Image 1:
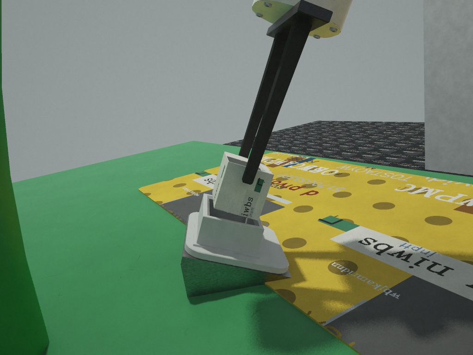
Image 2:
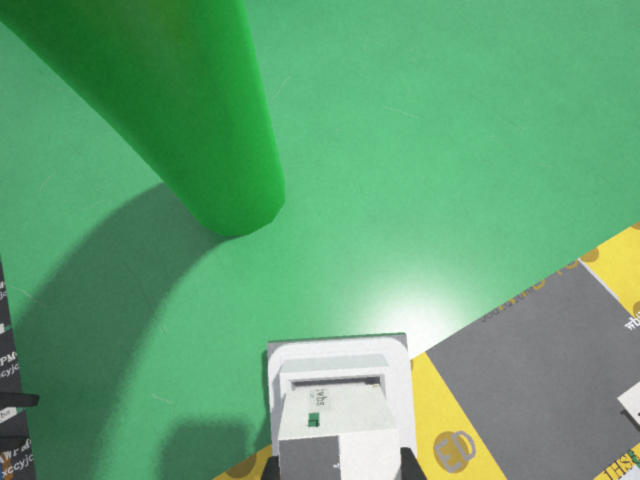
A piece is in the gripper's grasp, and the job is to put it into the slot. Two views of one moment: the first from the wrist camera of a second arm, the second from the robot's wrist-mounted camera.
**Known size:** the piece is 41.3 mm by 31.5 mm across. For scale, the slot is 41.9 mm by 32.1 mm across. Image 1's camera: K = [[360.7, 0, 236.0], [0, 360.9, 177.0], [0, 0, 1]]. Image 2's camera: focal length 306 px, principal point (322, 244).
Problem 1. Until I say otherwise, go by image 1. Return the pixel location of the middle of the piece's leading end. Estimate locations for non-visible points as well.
(233, 205)
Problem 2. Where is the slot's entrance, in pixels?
(231, 209)
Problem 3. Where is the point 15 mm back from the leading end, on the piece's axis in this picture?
(239, 186)
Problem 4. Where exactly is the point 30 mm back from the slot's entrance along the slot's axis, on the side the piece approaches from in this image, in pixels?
(241, 170)
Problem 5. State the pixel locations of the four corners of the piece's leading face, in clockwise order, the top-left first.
(212, 192), (250, 202), (258, 220), (213, 208)
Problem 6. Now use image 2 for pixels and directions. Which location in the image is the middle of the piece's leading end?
(335, 422)
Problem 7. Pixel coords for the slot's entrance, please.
(337, 416)
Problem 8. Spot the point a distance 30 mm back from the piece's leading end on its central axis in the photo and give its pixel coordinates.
(340, 472)
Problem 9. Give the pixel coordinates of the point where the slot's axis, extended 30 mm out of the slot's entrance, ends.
(341, 459)
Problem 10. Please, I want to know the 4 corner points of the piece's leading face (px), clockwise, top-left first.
(286, 391), (378, 383), (383, 452), (291, 460)
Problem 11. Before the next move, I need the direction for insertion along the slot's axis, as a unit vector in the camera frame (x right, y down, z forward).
[0.00, 0.04, 1.00]
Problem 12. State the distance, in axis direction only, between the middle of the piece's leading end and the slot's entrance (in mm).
3.7 mm
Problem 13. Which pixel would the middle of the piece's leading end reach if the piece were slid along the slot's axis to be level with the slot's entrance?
(335, 417)
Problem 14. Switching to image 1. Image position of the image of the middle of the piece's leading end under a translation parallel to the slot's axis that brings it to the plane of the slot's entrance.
(232, 210)
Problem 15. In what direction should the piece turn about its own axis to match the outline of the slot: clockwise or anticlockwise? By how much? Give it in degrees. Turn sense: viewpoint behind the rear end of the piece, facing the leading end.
Clockwise, 0.4°
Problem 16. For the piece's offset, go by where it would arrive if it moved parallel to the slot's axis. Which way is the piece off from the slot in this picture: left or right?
right
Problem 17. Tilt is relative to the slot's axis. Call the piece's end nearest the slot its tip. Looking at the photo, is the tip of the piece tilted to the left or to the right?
To the left.
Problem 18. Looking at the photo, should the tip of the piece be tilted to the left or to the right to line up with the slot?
To the right.
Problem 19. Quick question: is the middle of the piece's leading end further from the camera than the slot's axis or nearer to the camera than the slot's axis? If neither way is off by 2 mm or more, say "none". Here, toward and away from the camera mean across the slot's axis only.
none
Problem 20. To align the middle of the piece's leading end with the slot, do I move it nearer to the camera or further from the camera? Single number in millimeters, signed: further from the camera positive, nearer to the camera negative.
1.2
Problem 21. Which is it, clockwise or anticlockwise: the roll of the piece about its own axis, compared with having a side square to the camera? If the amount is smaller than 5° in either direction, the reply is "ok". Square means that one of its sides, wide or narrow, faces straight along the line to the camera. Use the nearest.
Anticlockwise
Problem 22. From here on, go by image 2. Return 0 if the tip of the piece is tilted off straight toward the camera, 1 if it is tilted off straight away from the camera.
0
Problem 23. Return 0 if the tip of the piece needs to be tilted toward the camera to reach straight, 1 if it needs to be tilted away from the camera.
1
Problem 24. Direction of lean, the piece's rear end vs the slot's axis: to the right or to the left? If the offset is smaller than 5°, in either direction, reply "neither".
neither
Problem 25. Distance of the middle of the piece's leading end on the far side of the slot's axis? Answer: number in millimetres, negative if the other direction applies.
0.6
